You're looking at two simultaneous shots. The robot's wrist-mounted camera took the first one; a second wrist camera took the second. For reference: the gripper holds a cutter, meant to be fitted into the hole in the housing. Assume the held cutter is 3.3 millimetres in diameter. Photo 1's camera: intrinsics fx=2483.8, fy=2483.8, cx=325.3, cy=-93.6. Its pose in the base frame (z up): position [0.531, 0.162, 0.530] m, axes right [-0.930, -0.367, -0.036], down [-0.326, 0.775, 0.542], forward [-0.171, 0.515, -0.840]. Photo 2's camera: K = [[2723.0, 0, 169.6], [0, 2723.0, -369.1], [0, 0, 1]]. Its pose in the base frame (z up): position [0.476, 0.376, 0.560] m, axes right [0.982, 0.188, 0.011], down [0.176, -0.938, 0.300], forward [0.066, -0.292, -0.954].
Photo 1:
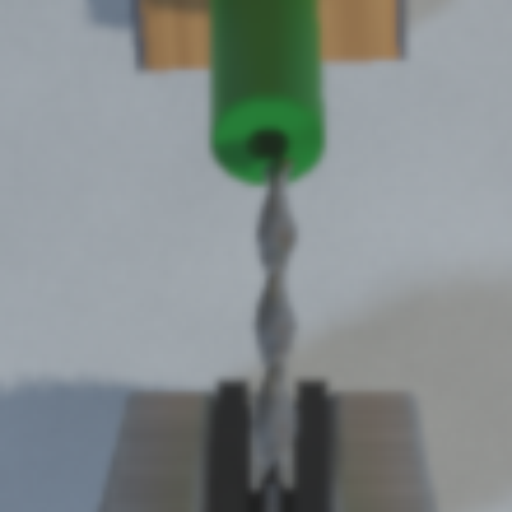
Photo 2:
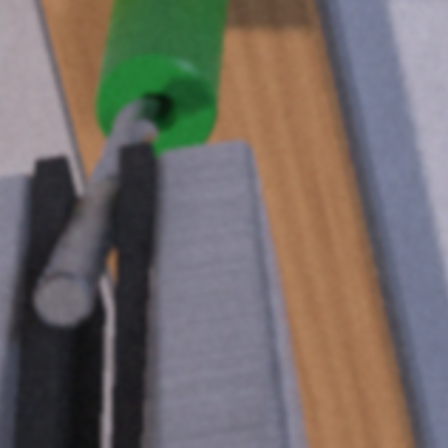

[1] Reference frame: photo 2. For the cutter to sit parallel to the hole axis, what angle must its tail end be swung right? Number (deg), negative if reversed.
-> +3
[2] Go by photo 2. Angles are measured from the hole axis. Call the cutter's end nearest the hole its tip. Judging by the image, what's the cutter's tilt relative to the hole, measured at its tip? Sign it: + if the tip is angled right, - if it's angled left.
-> 3°
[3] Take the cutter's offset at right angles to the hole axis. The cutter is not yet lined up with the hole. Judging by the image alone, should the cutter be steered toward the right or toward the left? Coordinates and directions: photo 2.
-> Toward the right
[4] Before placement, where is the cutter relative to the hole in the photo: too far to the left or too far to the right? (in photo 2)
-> It's too far to the left.
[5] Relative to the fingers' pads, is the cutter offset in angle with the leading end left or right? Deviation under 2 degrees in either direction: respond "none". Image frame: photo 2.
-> none
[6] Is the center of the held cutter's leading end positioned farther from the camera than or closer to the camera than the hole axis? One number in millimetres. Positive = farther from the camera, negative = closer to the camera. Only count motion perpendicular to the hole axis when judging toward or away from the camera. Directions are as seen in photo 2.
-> -0.5
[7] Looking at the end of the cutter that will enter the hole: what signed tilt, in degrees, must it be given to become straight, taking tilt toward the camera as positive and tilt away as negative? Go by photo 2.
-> 16°
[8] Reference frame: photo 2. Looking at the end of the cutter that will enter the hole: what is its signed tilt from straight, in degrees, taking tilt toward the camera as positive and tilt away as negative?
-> -16°
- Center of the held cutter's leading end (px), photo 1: (278, 165)
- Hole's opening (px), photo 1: (268, 144)
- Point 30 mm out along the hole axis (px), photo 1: (275, 410)
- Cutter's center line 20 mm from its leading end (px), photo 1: (275, 387)
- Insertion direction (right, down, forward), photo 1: [-0.04, -0.54, 0.84]
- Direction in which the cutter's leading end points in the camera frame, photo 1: [0.00, -0.76, 0.65]
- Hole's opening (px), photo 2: (155, 112)
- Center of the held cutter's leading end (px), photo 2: (142, 115)
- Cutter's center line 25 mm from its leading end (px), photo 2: (109, 192)
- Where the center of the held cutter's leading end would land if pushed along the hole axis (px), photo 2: (143, 104)
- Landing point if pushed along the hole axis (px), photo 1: (278, 152)
